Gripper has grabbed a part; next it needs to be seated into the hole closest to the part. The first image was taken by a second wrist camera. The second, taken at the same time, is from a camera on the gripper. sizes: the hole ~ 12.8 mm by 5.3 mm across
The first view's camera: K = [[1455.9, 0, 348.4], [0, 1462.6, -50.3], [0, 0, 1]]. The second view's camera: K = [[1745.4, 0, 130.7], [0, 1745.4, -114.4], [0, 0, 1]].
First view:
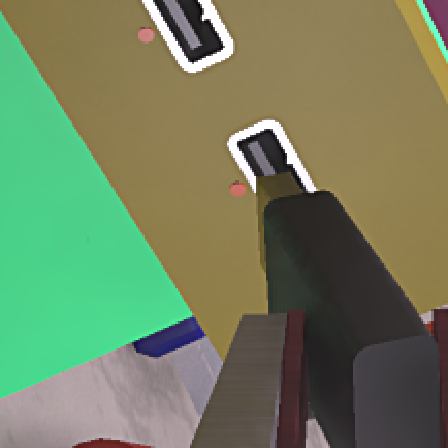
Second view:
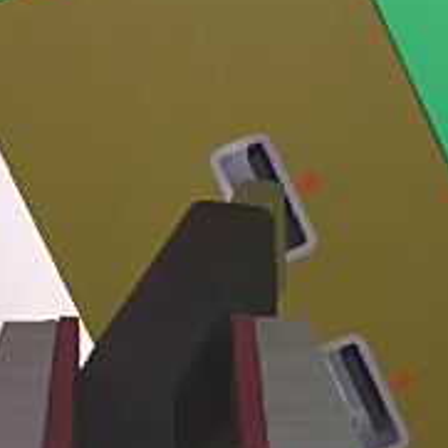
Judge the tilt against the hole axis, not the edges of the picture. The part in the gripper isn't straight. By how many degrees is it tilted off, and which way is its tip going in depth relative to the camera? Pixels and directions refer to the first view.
7°, tip away from the camera

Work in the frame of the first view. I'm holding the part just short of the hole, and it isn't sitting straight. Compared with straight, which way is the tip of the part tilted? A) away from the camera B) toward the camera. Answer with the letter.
A

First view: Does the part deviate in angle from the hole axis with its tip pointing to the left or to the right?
left

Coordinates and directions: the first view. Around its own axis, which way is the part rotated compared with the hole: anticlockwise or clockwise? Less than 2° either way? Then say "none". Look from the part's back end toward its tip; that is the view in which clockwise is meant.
clockwise

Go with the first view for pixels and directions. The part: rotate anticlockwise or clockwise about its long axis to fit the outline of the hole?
anticlockwise
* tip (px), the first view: (275, 218)
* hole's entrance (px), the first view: (274, 171)
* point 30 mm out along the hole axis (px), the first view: (277, 313)
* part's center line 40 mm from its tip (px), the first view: (380, 392)
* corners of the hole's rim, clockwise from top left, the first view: (234, 142), (271, 125), (313, 201), (278, 216)
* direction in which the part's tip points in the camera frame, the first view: [-0.31, -0.26, 0.91]
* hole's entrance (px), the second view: (263, 200)
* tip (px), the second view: (264, 233)
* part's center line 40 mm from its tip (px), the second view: (145, 439)
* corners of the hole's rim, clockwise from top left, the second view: (217, 159), (261, 140), (309, 242), (265, 261)
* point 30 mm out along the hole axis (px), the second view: (265, 303)
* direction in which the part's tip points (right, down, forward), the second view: [0.32, -0.25, 0.92]
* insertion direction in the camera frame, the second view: [0.07, -0.14, 0.99]
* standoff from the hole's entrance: 11 mm
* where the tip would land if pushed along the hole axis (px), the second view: (264, 200)
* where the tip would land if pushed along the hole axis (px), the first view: (274, 172)
